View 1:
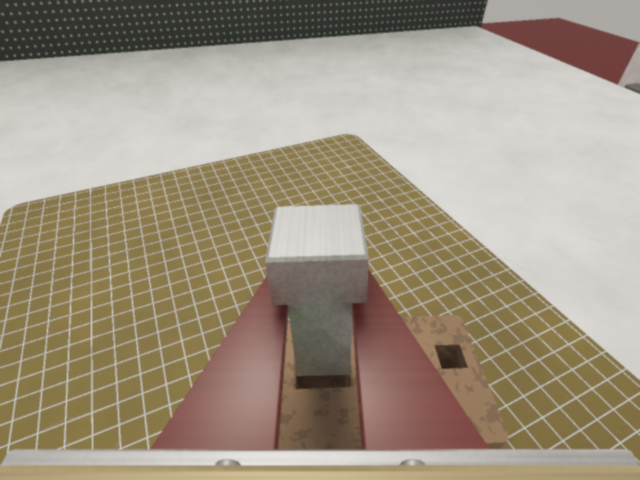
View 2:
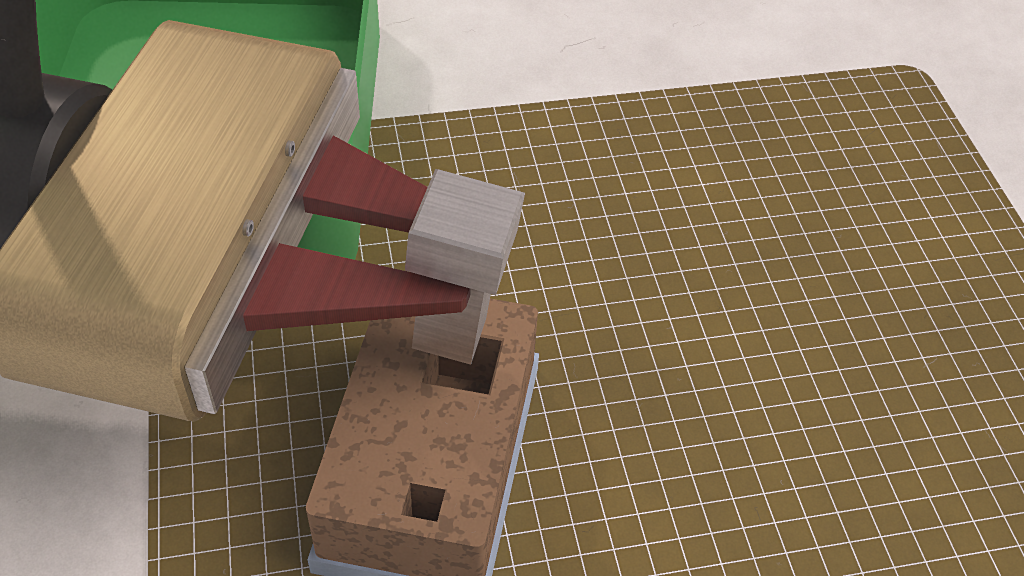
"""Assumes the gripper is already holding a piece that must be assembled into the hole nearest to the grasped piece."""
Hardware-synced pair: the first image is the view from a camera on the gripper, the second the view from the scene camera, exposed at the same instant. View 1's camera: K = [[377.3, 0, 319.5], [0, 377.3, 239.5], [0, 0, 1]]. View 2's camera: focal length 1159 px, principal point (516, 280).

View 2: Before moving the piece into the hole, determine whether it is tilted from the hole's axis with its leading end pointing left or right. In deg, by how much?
Left, 5.8°
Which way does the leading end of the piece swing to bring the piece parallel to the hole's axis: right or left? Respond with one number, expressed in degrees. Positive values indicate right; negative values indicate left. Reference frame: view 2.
+5.8
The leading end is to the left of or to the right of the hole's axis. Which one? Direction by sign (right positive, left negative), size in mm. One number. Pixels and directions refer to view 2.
-4.3
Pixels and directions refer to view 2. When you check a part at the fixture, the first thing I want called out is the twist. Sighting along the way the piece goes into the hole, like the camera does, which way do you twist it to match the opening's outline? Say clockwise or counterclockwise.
counterclockwise
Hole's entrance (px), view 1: (322, 361)
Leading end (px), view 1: (323, 352)
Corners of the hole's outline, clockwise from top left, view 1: (295, 339), (346, 337), (351, 386), (295, 388)
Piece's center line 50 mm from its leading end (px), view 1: (318, 250)
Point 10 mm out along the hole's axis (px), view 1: (322, 348)
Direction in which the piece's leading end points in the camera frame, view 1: [0.04, 0.80, 0.59]
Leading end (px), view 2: (449, 333)
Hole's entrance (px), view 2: (462, 360)
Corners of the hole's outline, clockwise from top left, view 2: (437, 328), (501, 339), (488, 393), (421, 381)
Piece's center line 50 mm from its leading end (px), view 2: (465, 229)
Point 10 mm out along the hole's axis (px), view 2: (462, 342)
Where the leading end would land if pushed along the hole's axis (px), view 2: (449, 358)
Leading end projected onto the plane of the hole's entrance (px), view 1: (323, 371)
